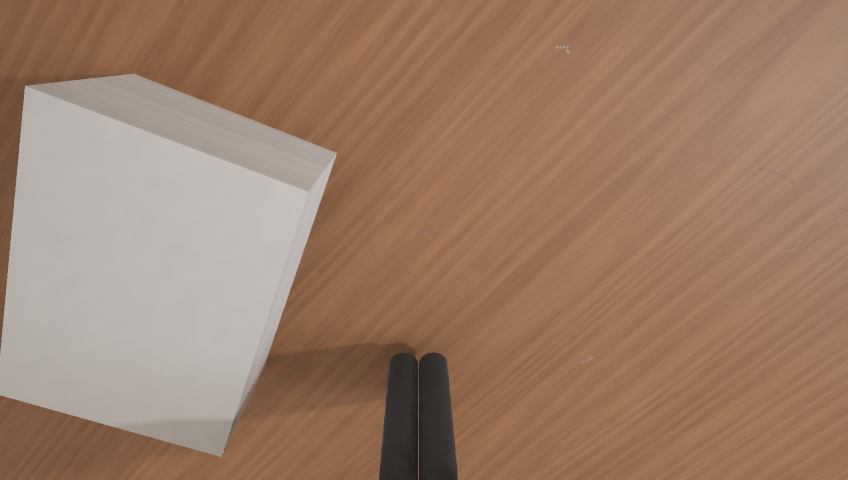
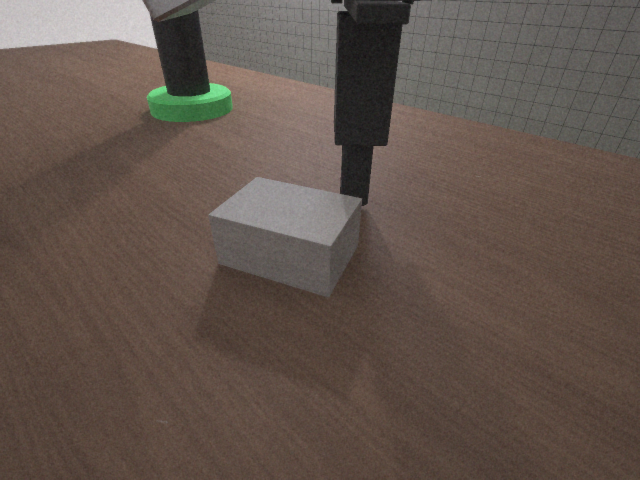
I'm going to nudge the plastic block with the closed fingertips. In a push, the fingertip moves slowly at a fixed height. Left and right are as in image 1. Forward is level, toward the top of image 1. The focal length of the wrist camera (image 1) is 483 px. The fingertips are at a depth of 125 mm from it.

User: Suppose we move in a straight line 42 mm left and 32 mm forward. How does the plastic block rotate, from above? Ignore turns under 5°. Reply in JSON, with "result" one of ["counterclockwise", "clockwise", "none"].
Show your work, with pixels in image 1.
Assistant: The push goes from [418, 377] to [237, 267].
In image 1, it goes mostly left.
The center of mass is at [177, 265]. Projected to the push's height, it's at [198, 247].
The push's line passes through the center of mass.
Pushing left, through the center of mass, slides it with almost no turn.
Answer: {"result": "none"}

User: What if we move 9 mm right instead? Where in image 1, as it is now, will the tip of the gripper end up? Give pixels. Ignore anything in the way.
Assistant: [452, 378]
